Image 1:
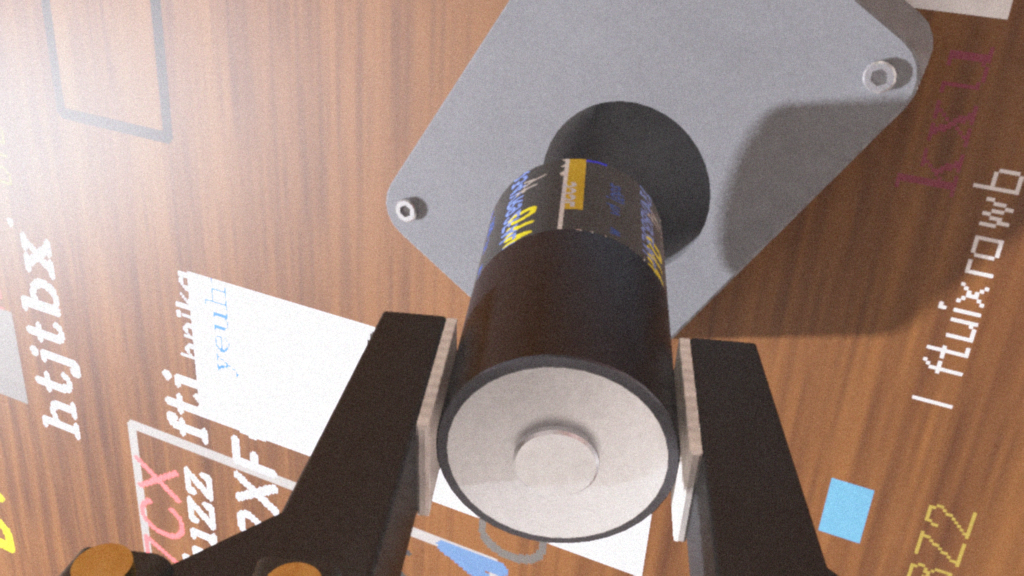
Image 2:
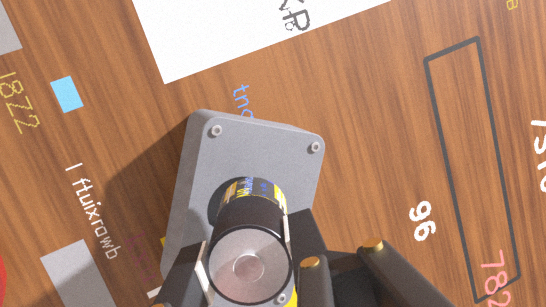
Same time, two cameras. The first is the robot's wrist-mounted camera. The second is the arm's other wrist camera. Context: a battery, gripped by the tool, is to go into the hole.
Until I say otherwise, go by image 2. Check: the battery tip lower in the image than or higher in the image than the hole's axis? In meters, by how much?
0.0045 m higher

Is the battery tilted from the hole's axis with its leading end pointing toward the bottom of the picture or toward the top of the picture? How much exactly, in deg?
1° up

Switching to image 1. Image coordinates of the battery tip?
[575, 237]

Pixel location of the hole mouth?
[623, 189]

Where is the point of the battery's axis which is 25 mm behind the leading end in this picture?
[567, 328]

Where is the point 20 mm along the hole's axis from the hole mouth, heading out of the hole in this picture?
[576, 228]

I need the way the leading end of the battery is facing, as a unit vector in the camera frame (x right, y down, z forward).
[0.10, -0.51, 0.85]

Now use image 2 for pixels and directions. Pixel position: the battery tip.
[253, 209]

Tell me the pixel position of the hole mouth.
[240, 209]

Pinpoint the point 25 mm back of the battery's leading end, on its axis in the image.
[251, 233]

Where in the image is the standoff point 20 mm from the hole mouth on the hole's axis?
[256, 225]

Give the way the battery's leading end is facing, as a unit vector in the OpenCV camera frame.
[-0.01, -0.23, 0.97]

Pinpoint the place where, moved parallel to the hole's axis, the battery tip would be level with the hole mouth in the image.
[242, 199]

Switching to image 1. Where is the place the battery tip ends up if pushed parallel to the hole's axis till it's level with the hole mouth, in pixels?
[607, 210]

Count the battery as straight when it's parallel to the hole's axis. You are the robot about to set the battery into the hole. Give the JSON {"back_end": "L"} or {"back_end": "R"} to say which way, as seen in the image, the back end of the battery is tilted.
{"back_end": "R"}

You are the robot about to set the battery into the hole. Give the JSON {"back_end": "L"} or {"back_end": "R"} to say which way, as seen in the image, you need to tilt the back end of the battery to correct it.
{"back_end": "L"}

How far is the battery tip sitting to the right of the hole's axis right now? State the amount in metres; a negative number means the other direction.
-0.0025

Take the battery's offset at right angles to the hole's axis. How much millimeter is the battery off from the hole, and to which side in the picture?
2.5 mm to the left
